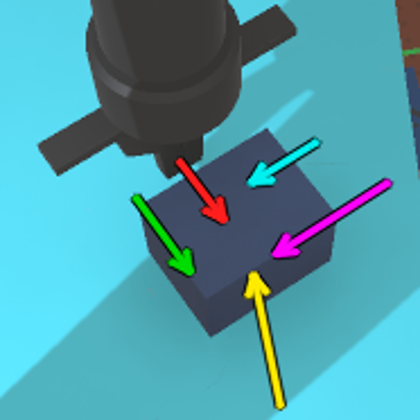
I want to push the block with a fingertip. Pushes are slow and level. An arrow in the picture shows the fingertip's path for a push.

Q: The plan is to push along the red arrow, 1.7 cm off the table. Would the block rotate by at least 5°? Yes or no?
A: No
